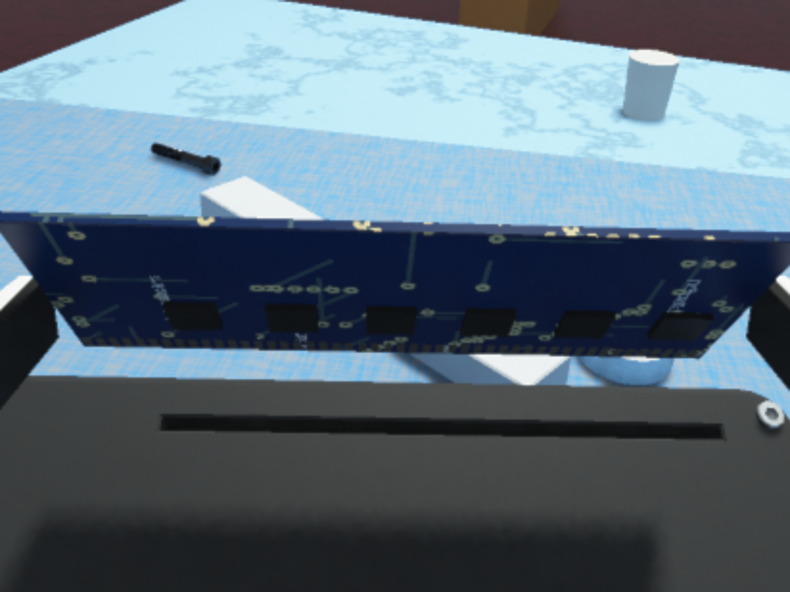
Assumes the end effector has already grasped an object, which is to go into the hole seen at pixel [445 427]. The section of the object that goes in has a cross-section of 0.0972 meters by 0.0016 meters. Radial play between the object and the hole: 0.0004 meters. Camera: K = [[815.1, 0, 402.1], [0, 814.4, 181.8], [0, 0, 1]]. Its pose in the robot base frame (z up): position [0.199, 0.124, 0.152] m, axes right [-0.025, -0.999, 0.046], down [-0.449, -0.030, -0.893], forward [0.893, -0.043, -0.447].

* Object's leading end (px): (396, 348)
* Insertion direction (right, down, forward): [-0.05, 0.55, 0.84]
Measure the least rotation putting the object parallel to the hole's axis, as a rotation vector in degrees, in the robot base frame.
[0, 0, 0]
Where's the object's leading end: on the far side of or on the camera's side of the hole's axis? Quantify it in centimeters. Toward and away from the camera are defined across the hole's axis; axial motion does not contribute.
Far side, 0.46 cm
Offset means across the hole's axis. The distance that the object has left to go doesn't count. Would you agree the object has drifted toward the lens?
No
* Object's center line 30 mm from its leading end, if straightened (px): (407, 260)
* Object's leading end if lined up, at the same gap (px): (457, 391)
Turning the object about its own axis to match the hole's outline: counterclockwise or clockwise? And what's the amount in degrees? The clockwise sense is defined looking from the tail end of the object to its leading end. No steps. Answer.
0°
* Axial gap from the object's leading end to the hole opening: 1.88 cm
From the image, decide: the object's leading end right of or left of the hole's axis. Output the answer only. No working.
Left
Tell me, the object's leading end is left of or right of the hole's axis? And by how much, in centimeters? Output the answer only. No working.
Left, 1.07 cm
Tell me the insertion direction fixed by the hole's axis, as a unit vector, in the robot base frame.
[0.50, 0.00, -0.86]
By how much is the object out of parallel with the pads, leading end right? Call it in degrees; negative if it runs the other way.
-3
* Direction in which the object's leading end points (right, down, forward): [-0.05, 0.55, 0.84]
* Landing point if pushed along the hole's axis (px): (391, 388)
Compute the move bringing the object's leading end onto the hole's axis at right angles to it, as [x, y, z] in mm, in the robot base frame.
[-5.9, -9.4, -3.4]
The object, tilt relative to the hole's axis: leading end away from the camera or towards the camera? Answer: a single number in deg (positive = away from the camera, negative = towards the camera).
0
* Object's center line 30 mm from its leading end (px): (406, 260)
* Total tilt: 0°
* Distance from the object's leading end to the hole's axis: 1.17 cm
